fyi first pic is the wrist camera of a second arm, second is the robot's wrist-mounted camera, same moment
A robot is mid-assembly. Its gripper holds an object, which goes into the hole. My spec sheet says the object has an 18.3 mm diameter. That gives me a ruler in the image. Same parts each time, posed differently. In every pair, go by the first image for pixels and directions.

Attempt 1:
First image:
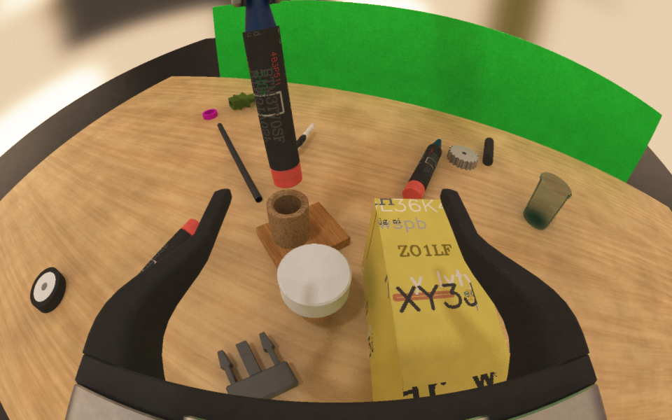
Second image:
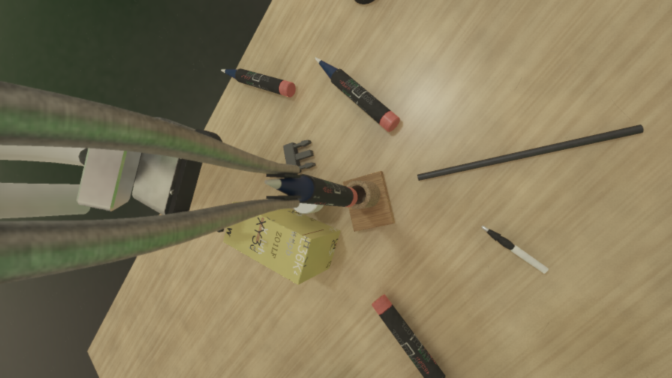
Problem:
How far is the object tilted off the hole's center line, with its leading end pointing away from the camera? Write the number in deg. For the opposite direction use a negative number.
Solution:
-5
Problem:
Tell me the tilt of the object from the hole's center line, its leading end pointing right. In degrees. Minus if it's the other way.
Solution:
+6
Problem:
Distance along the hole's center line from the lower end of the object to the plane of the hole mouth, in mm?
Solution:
18.6 mm

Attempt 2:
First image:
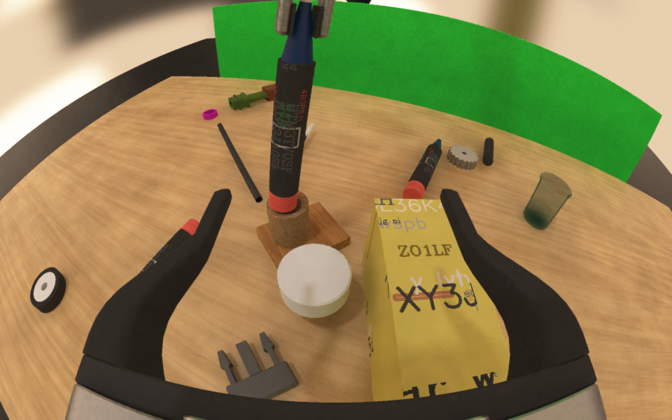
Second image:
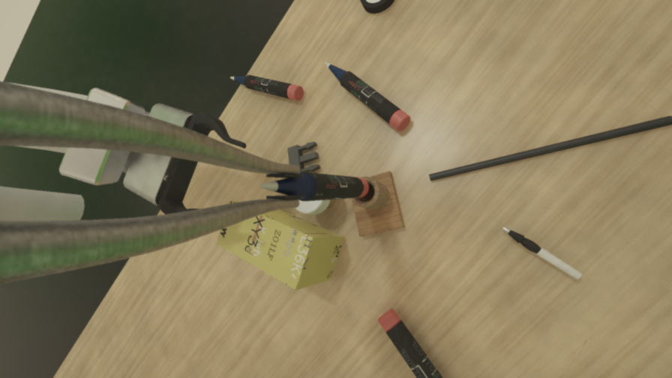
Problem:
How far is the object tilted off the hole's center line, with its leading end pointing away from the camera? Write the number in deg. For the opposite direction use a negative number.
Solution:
-1
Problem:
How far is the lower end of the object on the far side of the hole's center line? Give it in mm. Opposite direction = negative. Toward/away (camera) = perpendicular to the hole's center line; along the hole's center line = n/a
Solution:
-3.8
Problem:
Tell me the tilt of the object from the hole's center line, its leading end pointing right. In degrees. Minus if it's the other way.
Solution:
-8
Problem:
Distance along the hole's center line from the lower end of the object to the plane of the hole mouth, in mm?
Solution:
2.9 mm

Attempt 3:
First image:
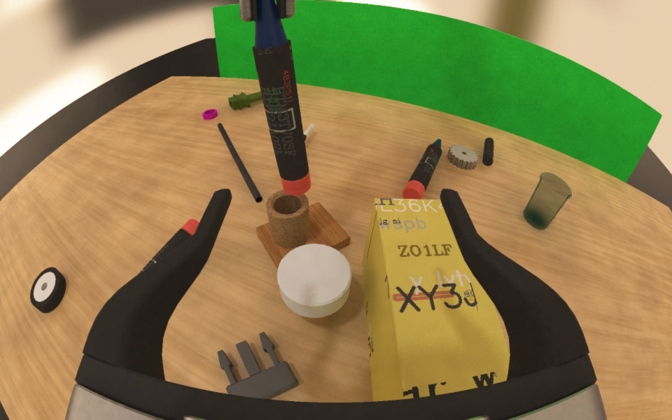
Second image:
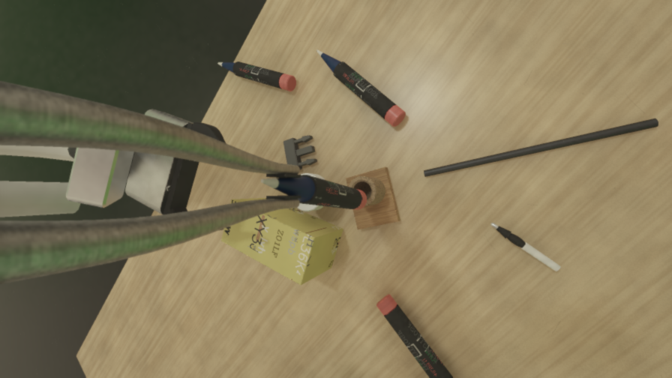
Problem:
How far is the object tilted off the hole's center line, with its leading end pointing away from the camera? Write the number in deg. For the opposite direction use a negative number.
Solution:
+1
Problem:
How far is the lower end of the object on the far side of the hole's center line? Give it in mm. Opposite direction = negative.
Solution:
+1.8
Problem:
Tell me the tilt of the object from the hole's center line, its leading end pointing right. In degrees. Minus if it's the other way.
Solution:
+6
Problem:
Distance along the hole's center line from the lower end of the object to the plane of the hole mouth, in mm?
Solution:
11.4 mm

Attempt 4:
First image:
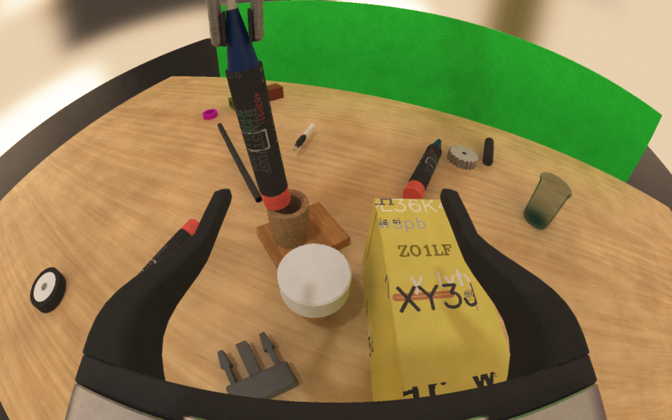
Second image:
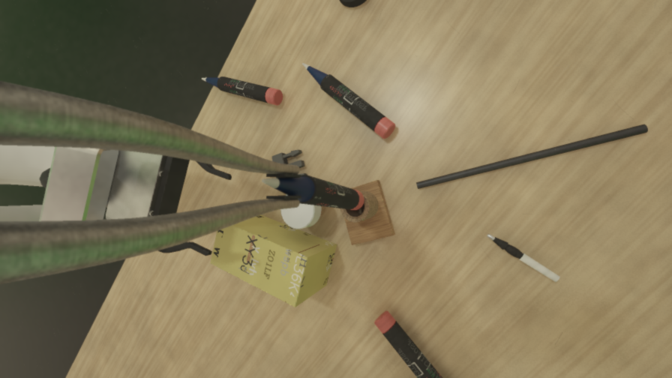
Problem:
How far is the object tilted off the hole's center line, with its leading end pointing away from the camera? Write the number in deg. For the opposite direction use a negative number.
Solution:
+1
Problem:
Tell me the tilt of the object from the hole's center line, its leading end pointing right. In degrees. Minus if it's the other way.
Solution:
+6
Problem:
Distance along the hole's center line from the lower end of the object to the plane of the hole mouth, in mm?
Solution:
1.6 mm
